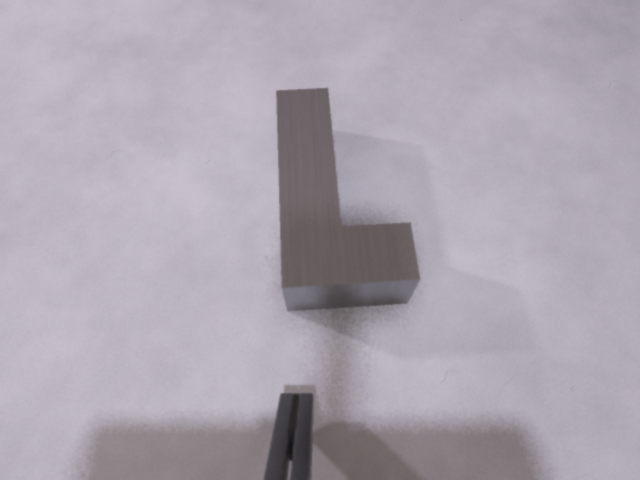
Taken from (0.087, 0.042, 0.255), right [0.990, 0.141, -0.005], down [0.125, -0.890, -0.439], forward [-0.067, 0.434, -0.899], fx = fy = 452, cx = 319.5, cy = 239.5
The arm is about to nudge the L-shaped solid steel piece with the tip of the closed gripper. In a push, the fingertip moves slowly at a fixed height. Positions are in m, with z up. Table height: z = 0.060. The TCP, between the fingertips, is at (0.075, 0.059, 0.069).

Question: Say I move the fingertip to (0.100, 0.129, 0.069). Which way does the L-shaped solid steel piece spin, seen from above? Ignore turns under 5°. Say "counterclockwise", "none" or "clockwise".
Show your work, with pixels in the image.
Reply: The push goes from (296, 407) to (378, 253).
In the image, it goes mostly up.
The center of mass is at (322, 209). Projected to the push's height, it's at (322, 215).
The push's line passes right of the center of mass.
Pushing up, right of the center of mass, turns it counterclockwise.
Answer: counterclockwise
